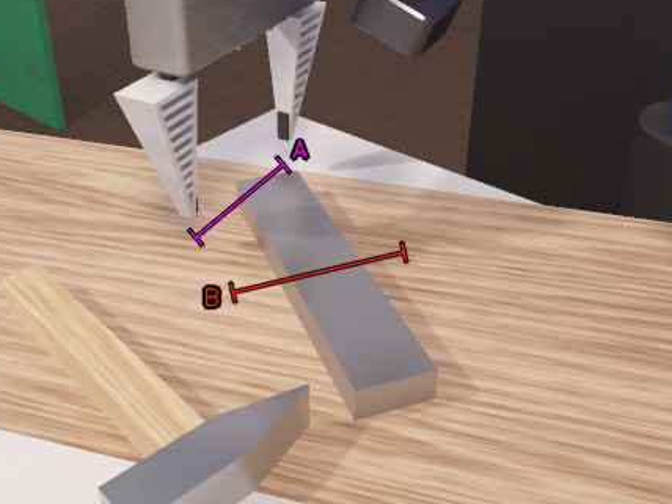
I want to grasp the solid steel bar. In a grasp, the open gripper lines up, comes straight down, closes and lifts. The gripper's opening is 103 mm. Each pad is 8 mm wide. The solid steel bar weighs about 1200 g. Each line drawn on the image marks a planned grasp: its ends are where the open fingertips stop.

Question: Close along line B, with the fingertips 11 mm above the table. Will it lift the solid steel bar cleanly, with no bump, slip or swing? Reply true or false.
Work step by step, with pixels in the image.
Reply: Open fingertips: (232, 292) and (404, 252)
Way in: clear.
The fingers overlap it by 8 mm from their tips.
Width at the pads: 41 mm
Once gripped, the pads press on it head-on.
Weight: about 1200 g
Center of mass: (320, 273), 1 mm horizontally from the middle of where it's gripped
The pads can hold that.
Answer: true
